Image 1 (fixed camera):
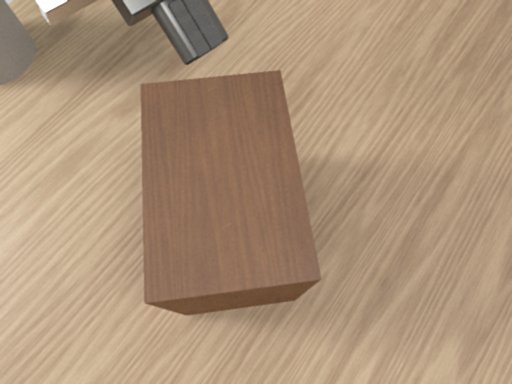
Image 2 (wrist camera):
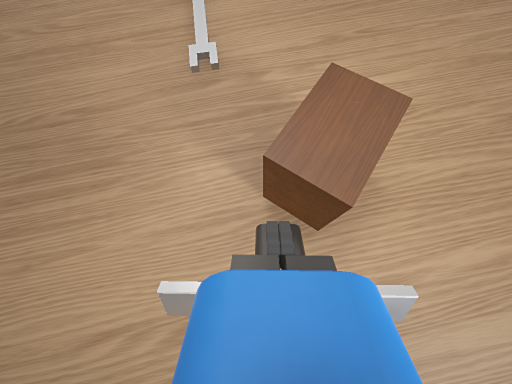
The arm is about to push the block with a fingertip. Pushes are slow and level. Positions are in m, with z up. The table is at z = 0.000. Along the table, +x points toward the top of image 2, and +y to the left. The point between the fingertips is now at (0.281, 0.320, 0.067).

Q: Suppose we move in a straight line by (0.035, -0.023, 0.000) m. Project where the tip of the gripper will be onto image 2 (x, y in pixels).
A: (309, 177)

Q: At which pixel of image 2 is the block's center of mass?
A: (323, 156)

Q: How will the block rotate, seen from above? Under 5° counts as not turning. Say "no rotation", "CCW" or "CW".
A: no rotation
